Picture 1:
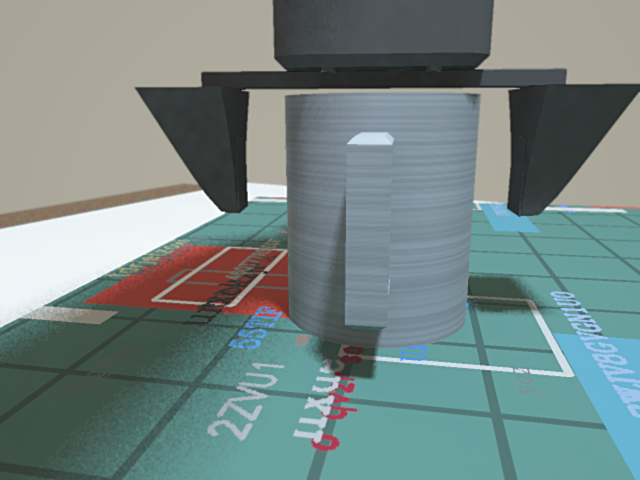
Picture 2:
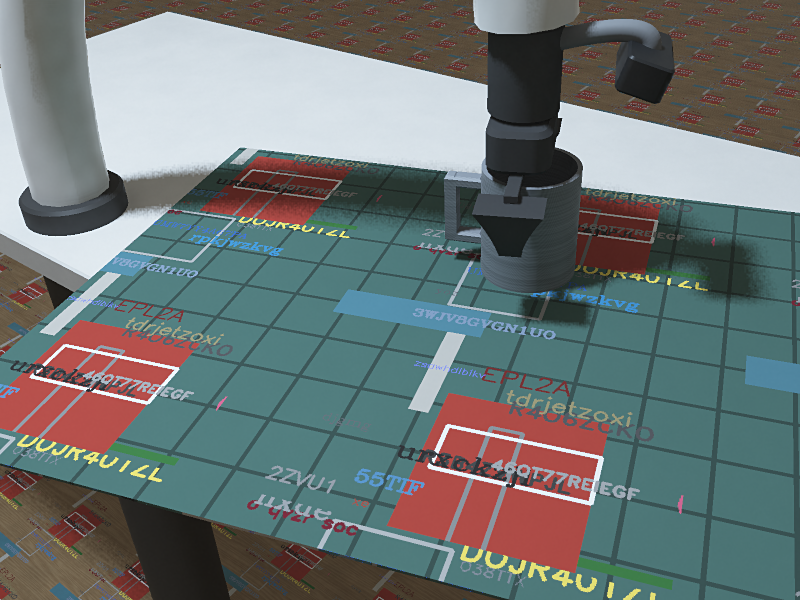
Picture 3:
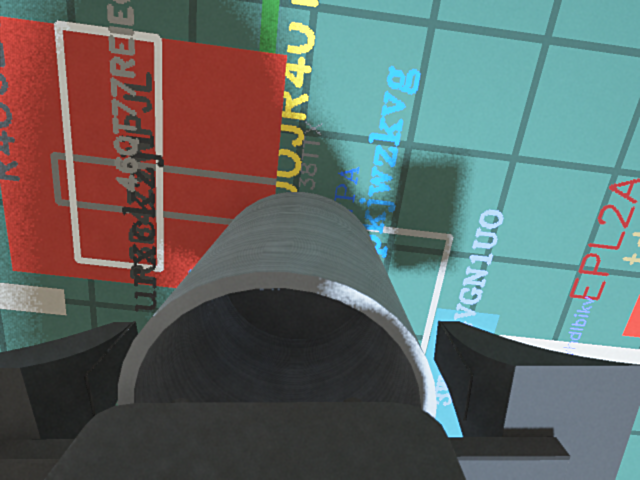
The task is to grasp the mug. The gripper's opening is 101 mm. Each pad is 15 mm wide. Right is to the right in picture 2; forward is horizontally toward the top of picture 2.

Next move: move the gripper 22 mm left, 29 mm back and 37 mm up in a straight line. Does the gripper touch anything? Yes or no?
Yes
